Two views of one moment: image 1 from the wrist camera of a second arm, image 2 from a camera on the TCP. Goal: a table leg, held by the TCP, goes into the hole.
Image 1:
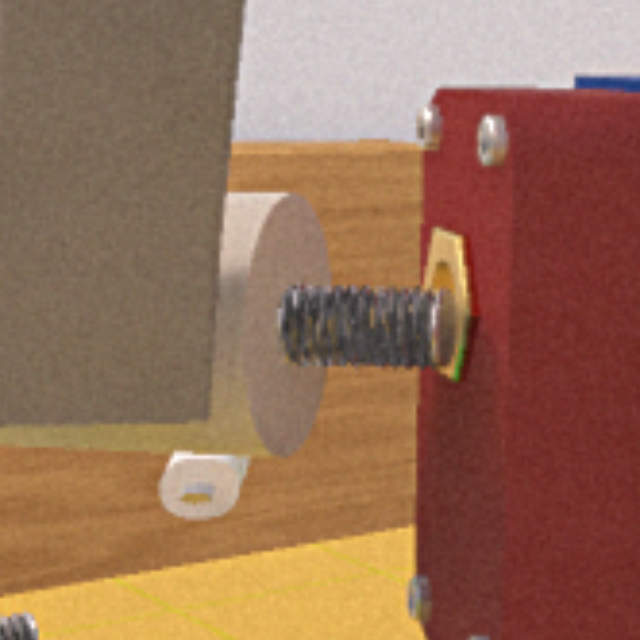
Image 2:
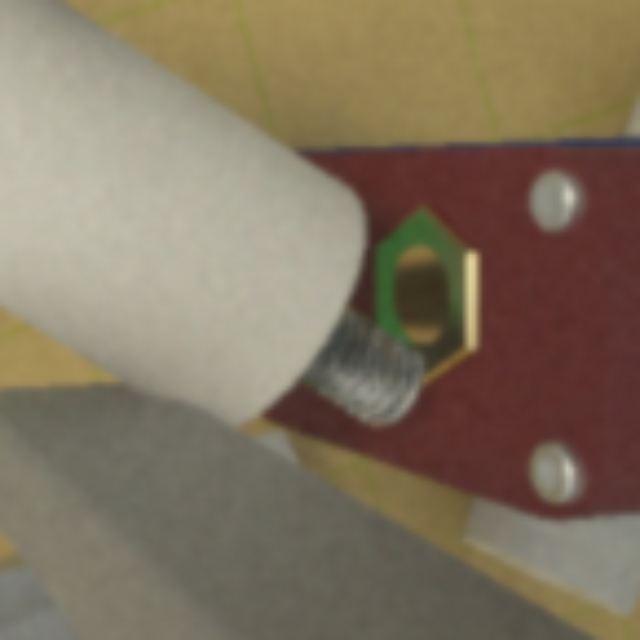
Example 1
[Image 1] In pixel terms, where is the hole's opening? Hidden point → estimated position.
x=443, y=303
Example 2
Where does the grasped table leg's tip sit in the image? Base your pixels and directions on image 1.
x=447, y=328
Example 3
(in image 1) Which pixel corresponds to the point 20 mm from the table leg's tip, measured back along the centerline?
x=283, y=324
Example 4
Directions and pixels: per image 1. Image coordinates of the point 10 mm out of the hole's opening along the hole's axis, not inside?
x=362, y=306
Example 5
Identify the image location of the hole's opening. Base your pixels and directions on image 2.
x=420, y=294
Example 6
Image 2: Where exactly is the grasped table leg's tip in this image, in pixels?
x=394, y=388
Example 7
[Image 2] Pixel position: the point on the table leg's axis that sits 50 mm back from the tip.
x=37, y=158
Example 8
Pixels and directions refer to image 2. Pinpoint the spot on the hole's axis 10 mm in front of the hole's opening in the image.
x=343, y=296
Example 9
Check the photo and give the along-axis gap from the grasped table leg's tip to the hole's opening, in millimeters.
3 mm
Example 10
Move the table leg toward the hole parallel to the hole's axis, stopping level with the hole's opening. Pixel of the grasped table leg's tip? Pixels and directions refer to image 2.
x=413, y=387
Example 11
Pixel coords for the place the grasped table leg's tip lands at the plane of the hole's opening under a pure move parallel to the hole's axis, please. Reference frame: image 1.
x=468, y=327
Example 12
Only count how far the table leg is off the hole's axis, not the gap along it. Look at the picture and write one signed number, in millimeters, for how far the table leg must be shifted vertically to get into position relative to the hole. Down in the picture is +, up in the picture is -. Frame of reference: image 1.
-3 mm
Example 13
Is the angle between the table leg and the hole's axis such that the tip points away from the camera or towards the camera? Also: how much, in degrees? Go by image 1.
towards, 31.2 degrees
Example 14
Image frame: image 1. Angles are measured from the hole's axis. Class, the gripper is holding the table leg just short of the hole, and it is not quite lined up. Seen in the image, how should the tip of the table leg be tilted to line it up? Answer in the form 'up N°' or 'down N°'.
up 3.0°
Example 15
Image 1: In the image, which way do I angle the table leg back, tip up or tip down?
Tip up
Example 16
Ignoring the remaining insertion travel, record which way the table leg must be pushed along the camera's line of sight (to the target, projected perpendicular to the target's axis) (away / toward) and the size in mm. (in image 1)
Away, 10 mm
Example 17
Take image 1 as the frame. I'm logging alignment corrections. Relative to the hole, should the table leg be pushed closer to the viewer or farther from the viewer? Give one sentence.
It should be pushed farther from the viewer.
